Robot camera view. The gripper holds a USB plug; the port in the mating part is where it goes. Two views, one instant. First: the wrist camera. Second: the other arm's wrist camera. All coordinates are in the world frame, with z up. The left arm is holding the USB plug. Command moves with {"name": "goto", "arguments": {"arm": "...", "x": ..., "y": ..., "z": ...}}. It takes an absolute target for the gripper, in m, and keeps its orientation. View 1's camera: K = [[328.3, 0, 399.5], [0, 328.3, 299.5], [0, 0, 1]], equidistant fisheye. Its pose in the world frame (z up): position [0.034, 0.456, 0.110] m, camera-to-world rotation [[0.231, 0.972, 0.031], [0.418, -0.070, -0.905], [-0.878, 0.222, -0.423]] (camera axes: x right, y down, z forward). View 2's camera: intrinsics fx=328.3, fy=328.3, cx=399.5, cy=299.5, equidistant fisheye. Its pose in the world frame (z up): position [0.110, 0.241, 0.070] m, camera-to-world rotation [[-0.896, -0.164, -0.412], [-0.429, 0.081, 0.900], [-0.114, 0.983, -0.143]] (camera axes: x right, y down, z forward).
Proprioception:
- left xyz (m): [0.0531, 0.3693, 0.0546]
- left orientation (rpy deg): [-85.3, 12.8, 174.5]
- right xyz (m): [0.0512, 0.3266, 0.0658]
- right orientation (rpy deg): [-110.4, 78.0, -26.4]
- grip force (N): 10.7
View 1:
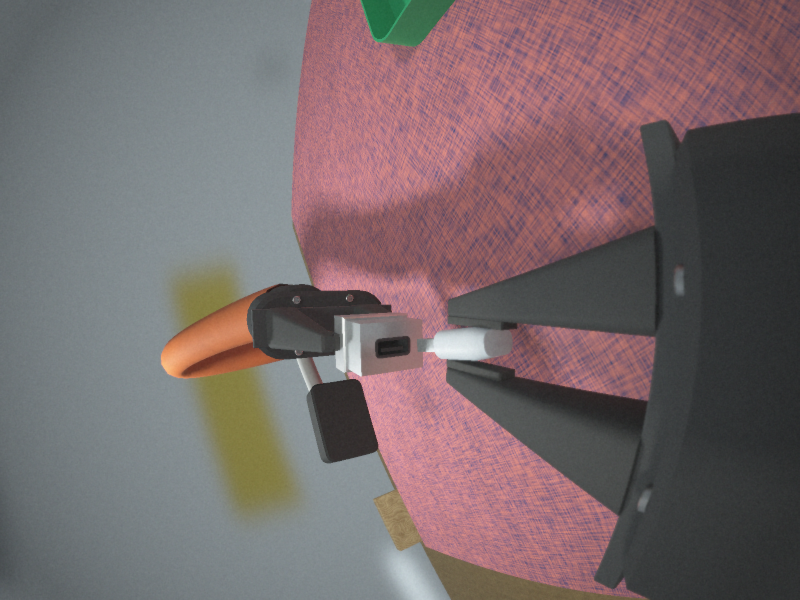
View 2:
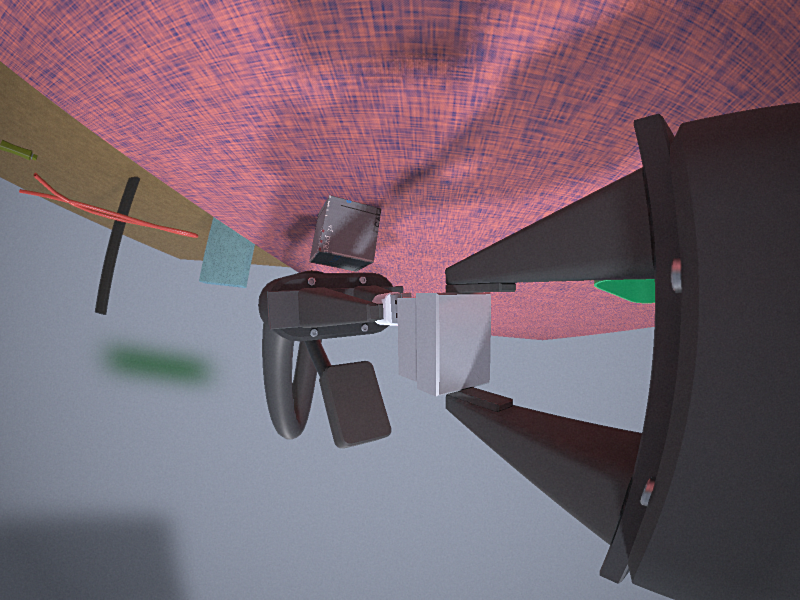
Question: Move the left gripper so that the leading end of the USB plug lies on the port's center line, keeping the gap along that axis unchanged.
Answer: {"name": "goto", "arguments": {"arm": "left", "x": 0.0532, "y": 0.3700, "z": 0.0638}}
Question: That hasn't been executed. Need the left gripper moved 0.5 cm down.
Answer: {"name": "goto", "arguments": {"arm": "left", "x": 0.0531, "y": 0.3693, "z": 0.0496}}
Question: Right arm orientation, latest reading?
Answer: [-110.4, 78.0, -26.4]
